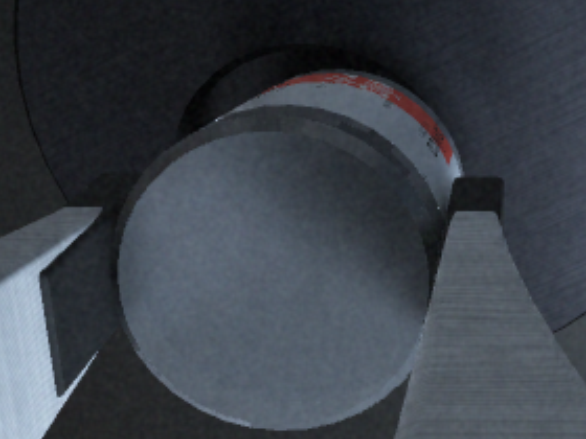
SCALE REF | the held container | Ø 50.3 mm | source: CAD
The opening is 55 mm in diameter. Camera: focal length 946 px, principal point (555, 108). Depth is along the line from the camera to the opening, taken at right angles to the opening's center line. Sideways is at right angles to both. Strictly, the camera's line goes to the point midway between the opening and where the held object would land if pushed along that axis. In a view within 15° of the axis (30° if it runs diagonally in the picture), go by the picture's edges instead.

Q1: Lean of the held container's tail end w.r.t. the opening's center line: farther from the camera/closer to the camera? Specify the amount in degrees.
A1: 12° closer

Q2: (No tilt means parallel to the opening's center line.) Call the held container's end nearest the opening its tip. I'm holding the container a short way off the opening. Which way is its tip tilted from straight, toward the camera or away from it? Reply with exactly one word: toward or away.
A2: away

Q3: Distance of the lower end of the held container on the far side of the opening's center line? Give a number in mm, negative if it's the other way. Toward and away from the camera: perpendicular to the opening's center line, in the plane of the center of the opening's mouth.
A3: -3.2

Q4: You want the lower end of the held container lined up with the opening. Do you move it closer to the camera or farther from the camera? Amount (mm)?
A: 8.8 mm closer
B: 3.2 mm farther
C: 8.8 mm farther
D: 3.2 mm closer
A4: B
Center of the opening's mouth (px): (315, 174)
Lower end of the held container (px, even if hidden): (343, 188)
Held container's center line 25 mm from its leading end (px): (317, 223)
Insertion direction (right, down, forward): [-0.02, -0.39, 0.92]
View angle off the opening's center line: 30°
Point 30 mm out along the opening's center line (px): (281, 248)
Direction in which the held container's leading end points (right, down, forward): [-0.03, -0.17, 0.98]
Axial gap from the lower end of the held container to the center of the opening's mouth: 6.8 mm
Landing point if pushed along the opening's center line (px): (349, 173)
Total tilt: 13°
